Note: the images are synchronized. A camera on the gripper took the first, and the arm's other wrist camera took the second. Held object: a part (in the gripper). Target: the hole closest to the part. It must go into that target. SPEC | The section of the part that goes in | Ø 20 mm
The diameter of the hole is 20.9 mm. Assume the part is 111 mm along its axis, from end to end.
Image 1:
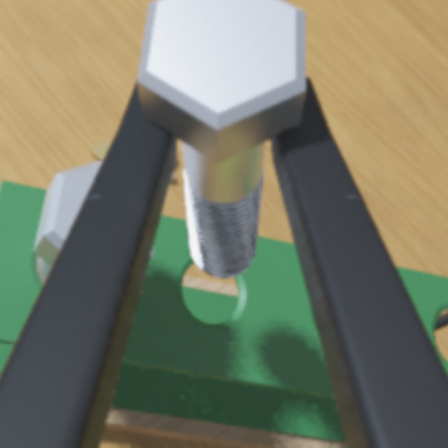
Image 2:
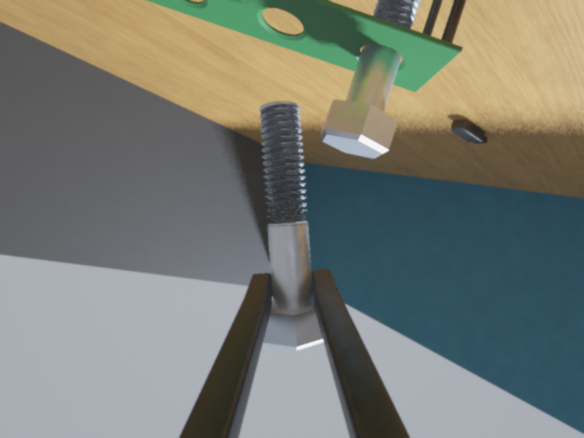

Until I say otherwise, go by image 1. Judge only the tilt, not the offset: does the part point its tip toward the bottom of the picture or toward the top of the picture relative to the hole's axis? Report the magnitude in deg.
down, 0.3°

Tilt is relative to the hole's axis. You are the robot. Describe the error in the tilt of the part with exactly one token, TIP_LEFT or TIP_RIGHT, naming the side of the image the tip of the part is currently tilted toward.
TIP_RIGHT

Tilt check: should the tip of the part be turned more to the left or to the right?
left
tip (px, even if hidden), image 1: (223, 246)
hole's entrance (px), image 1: (212, 289)
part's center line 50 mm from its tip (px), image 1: (223, 175)
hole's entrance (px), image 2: (281, 25)
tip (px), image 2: (279, 107)
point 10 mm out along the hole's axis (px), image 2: (275, 45)
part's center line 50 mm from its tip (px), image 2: (286, 211)
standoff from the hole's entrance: 37.1 mm
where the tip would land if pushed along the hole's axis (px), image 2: (303, 33)
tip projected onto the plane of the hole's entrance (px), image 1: (182, 282)
